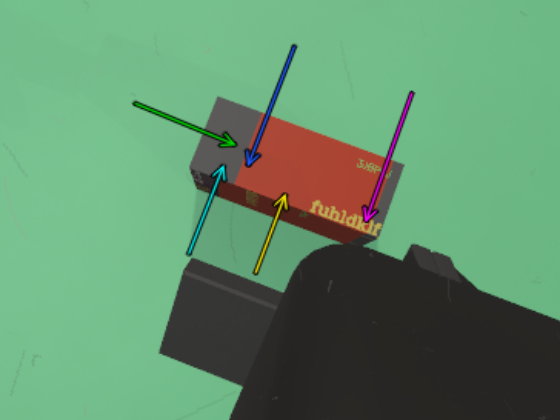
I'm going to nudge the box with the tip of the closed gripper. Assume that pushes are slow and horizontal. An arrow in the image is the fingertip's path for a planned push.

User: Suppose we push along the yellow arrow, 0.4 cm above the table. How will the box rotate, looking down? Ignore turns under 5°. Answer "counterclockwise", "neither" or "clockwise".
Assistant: neither

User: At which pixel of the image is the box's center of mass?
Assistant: (291, 177)

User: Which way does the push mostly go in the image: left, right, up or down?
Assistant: up

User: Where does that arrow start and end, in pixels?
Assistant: From (255, 273) to (284, 195)
